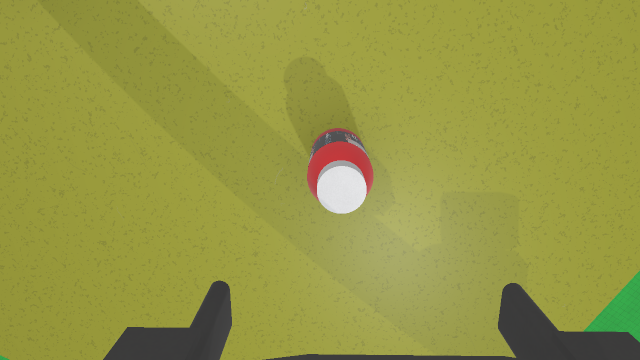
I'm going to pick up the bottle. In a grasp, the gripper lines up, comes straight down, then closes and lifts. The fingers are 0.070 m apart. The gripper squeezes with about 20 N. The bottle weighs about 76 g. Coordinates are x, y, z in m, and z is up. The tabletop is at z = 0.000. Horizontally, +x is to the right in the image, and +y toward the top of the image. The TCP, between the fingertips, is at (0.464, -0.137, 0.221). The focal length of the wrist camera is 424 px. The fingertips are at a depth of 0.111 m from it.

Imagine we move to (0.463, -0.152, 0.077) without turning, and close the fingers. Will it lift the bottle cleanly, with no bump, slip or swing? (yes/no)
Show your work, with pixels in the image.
Open fingertips: (282, 193) and (399, 193)
Their height above the table: 0.077 m
Way in: clear.
The fingers overlap it by 0.015 m from their tips.
Width at the pads: 0.027 m
Once gripped, the pads press on it about 10° from head-on.
Weight: about 76 g
Center of mass: (339, 167), 0.007 m horizontally from the middle of where it's gripped
The pads can hold that.
Answer: yes
